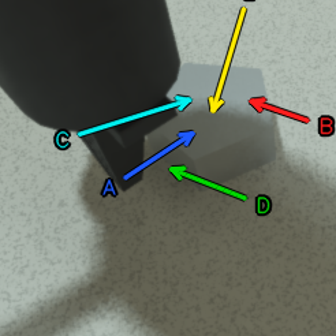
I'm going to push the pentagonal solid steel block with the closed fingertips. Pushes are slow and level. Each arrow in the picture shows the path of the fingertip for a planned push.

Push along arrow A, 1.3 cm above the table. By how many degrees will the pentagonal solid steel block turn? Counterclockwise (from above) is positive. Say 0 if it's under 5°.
0
